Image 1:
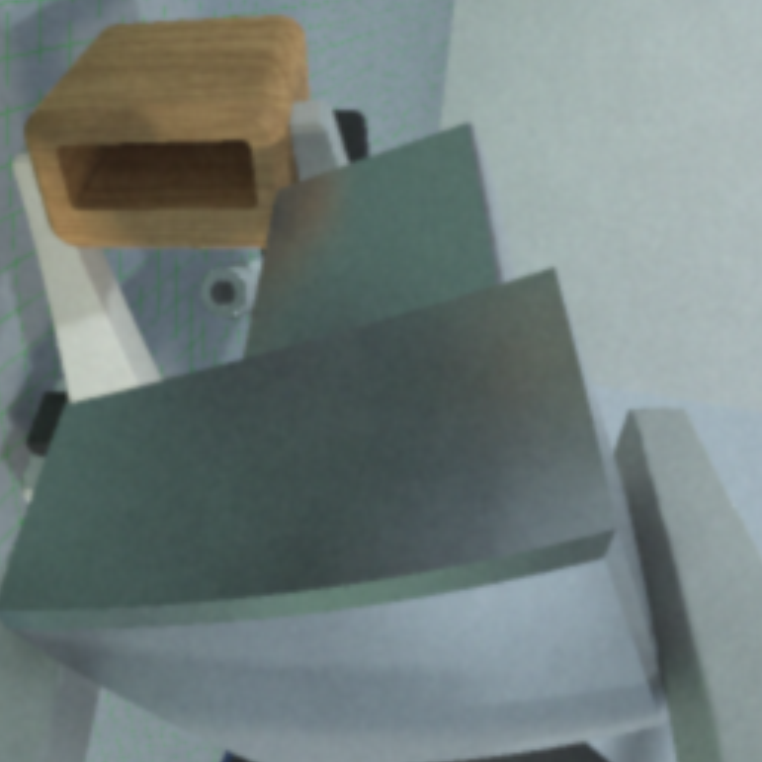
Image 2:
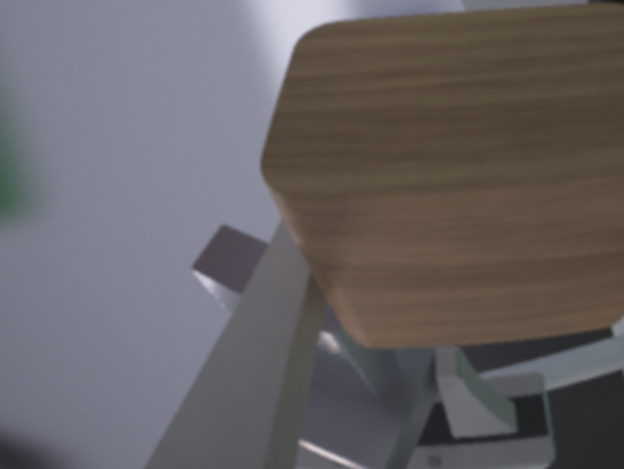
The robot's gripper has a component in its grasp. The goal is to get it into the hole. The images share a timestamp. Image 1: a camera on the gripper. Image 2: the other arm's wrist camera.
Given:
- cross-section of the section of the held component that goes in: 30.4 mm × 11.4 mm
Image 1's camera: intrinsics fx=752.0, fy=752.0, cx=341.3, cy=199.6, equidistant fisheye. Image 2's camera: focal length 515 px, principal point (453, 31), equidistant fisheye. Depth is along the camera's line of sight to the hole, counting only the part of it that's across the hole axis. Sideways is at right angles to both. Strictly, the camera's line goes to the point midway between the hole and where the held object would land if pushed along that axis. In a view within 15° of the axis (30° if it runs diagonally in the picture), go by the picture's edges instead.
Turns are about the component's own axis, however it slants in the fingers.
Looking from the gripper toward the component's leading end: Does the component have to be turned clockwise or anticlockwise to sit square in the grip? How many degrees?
22° clockwise
